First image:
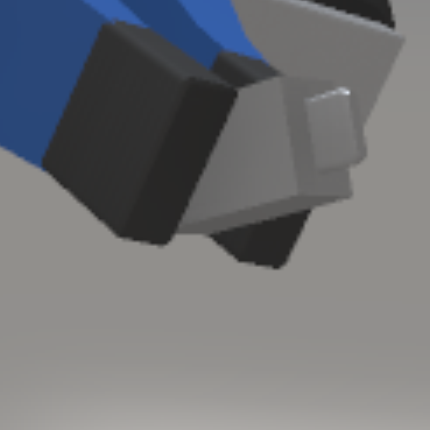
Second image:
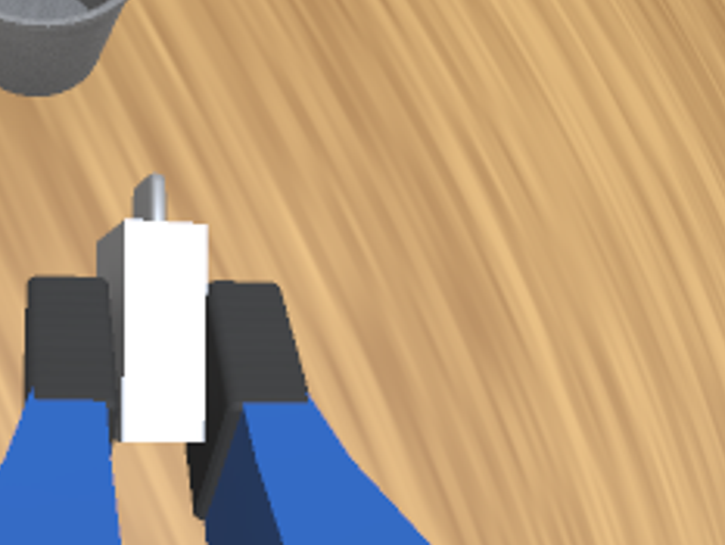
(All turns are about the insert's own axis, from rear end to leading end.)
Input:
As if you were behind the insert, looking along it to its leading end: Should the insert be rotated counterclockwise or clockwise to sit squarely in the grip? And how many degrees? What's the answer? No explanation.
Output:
counterclockwise, 7 degrees

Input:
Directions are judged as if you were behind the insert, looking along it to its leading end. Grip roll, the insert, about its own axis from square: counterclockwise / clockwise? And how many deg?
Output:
clockwise, 7 degrees

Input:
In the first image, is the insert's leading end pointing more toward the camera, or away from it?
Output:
toward
